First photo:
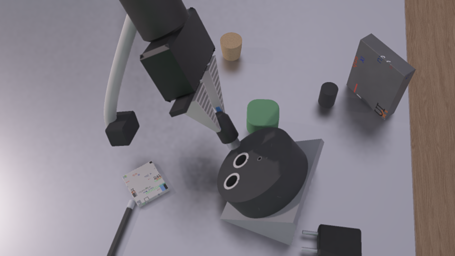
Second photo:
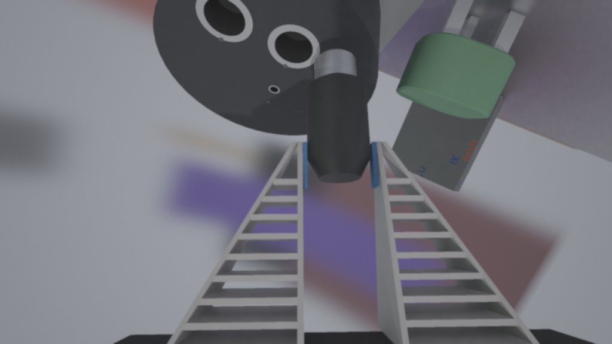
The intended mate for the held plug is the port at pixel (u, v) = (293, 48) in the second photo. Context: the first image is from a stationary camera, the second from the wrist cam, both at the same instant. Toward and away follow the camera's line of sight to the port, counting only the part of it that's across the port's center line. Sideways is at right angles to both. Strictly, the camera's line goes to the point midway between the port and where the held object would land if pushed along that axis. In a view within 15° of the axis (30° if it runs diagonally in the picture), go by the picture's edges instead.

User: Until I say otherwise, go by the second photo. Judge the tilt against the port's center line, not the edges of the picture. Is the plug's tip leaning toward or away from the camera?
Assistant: It's leaning toward the camera.
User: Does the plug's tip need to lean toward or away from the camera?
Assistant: It needs to lean away from the camera.
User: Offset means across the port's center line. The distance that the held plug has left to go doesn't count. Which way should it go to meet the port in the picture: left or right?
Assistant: Left
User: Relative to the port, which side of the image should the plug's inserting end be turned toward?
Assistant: Right
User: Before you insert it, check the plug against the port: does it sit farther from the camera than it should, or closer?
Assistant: Closer
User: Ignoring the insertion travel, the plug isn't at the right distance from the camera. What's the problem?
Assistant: It's too close to the camera.
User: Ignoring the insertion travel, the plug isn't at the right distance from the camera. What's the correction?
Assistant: Move it farther from the camera.
